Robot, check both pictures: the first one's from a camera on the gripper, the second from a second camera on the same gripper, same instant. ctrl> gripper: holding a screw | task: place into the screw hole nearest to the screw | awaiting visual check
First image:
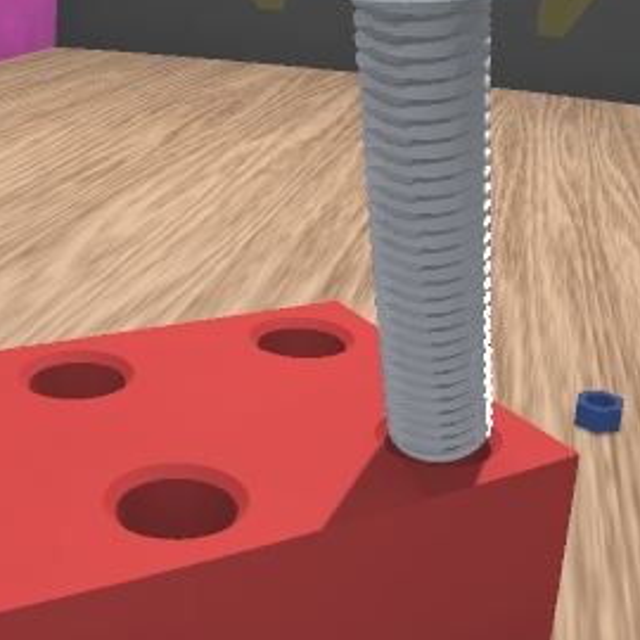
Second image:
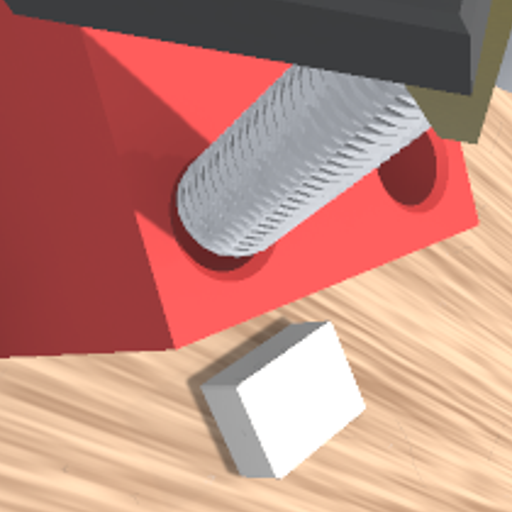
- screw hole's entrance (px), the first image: [439, 435]
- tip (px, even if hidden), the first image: [439, 425]
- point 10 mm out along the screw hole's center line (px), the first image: [443, 388]
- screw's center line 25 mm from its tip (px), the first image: [433, 326]
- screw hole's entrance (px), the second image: [227, 215]
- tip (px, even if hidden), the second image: [229, 207]
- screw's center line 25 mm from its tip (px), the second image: [286, 158]
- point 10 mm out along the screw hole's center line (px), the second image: [264, 210]
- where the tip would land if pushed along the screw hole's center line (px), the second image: [216, 209]
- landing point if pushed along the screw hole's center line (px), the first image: [437, 441]
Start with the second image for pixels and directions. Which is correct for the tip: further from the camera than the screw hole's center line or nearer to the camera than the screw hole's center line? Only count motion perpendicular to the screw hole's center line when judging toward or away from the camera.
nearer
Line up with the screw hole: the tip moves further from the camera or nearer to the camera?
further
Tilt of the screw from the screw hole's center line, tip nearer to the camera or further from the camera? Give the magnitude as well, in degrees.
15 deg further
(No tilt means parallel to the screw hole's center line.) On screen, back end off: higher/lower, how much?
Higher, 15°
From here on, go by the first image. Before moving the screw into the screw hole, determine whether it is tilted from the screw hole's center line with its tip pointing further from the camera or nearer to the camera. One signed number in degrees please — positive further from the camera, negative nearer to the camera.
21
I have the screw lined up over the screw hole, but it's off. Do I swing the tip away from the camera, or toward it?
Toward the camera.
